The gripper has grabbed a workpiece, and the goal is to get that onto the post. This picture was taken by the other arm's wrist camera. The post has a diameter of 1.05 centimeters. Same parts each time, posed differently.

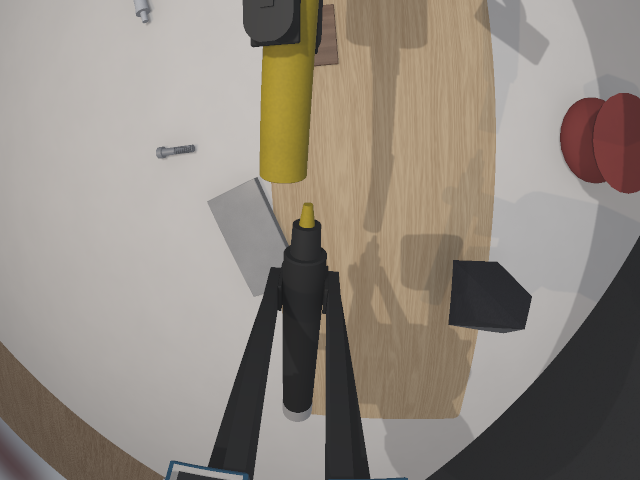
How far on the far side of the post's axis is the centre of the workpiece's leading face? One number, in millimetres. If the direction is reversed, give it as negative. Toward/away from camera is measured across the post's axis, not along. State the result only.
-10.9
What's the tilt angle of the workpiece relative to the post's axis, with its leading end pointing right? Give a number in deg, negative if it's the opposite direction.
0.0
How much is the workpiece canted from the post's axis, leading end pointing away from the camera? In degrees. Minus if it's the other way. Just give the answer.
0.0

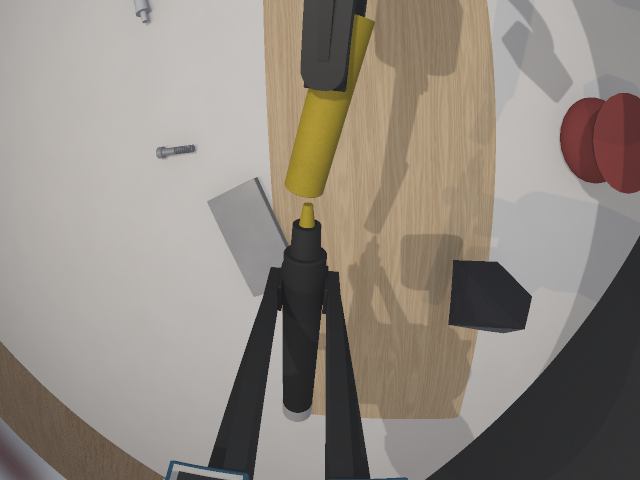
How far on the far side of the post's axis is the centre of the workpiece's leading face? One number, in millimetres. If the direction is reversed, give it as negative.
4.0
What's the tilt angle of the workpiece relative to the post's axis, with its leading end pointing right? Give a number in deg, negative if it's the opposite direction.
-10.7
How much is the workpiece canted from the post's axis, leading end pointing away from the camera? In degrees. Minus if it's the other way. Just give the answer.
3.5

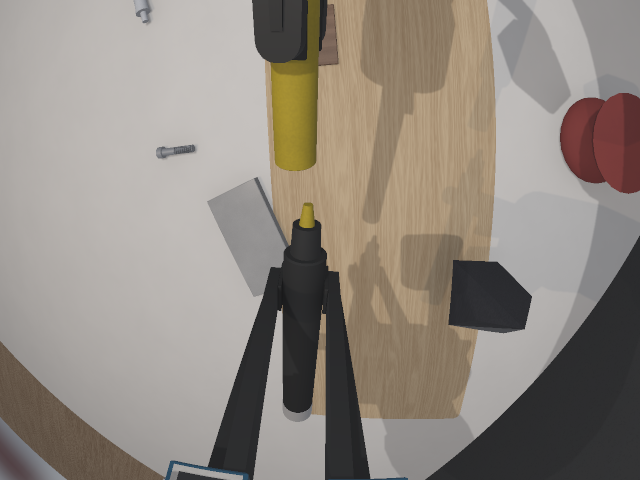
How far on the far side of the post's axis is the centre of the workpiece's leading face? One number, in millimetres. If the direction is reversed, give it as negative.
3.0
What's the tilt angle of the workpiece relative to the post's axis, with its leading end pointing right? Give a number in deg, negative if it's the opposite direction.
3.0
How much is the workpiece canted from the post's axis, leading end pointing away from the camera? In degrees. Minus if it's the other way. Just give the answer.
11.5

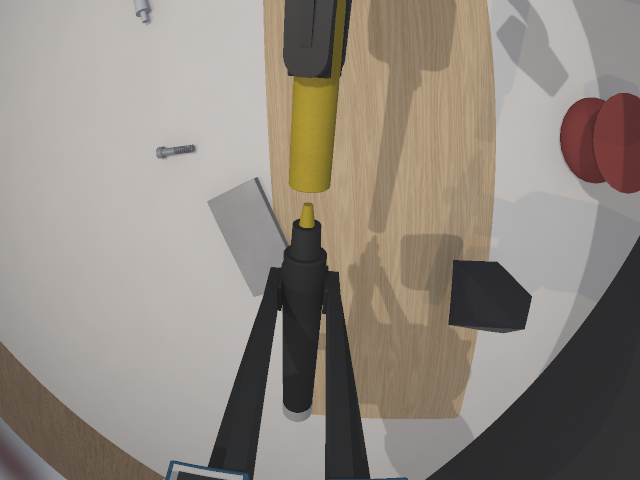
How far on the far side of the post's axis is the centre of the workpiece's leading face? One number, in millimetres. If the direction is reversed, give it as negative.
0.0
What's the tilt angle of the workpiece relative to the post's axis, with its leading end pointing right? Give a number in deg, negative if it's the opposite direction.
0.0
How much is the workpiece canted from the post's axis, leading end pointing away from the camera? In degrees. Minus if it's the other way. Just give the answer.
0.0

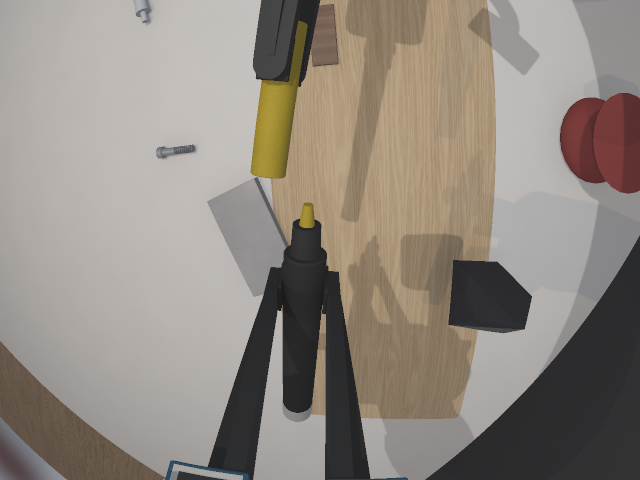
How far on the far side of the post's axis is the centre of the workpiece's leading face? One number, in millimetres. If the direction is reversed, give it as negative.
19.2
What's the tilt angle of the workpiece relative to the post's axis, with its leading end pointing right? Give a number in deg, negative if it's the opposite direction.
-5.2
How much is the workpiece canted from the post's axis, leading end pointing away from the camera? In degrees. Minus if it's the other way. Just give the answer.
-9.4

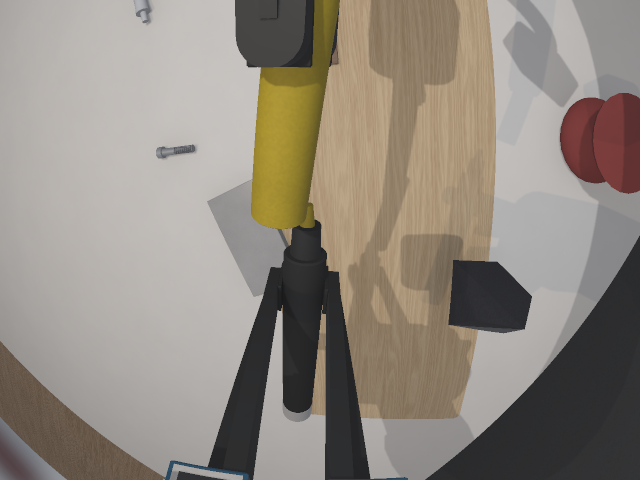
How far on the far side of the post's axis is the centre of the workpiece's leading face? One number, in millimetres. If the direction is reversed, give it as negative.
-28.4
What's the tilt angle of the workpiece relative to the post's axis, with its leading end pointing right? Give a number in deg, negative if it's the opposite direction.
-3.9
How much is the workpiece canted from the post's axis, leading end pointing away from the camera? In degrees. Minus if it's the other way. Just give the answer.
5.8

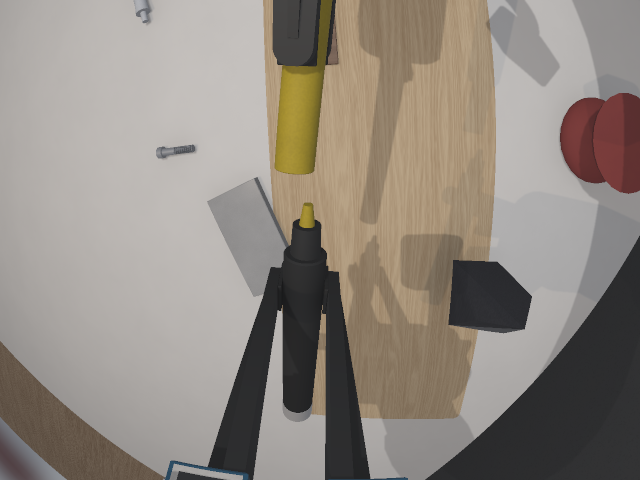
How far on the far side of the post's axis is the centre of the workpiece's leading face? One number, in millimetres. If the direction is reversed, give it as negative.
5.8
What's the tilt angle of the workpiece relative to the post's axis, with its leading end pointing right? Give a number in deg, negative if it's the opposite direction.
-1.8
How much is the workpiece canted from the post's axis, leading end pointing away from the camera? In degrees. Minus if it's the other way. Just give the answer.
-4.3

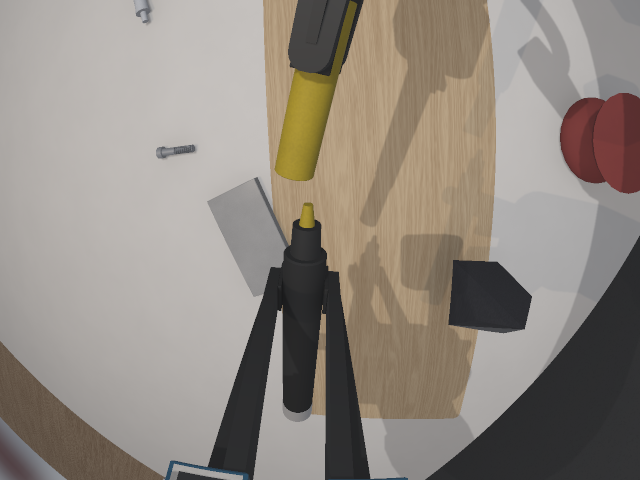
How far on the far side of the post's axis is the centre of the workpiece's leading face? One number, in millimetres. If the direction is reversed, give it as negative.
6.0
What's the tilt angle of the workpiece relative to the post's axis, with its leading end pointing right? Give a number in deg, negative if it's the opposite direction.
-8.8
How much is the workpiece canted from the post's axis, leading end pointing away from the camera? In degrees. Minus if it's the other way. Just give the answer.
3.0
